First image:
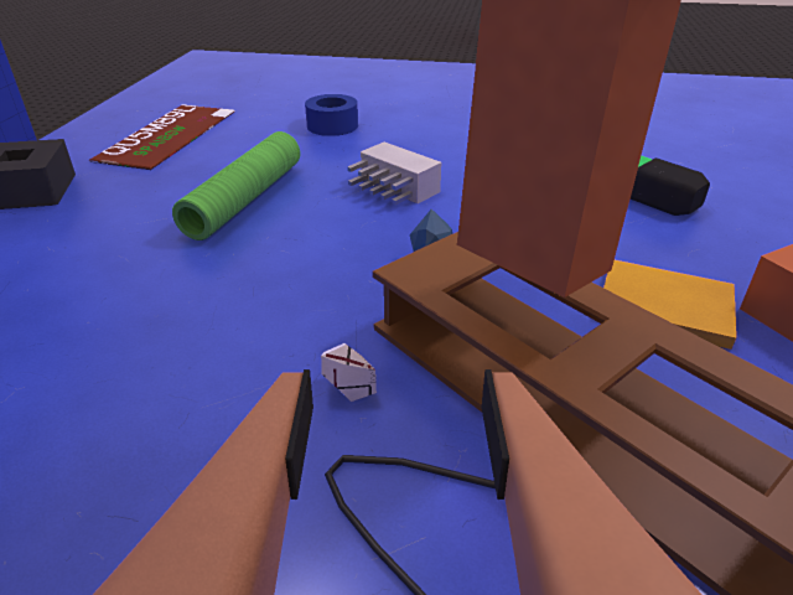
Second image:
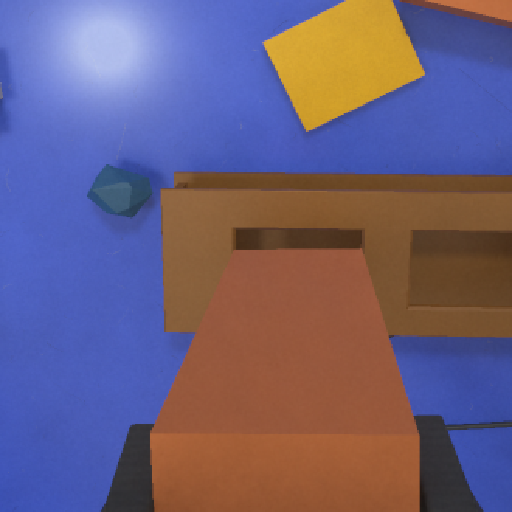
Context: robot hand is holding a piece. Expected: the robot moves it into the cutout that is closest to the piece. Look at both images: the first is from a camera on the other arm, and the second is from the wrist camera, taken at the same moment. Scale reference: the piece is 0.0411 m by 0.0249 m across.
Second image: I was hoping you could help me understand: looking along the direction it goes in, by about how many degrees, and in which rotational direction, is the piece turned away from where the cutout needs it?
2° counterclockwise

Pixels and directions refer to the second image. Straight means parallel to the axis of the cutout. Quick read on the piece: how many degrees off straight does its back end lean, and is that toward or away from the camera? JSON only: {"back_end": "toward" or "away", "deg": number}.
{"back_end": "toward", "deg": 5}

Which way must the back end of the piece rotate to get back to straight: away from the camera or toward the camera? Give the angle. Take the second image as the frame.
Away from the camera, 5°

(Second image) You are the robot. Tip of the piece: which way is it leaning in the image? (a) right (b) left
a

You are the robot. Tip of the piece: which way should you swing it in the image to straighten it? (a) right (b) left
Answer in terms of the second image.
b

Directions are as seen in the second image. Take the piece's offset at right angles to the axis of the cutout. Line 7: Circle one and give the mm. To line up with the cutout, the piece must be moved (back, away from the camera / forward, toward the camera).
Back, away from the camera, 1 mm

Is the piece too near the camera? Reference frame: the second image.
Yes
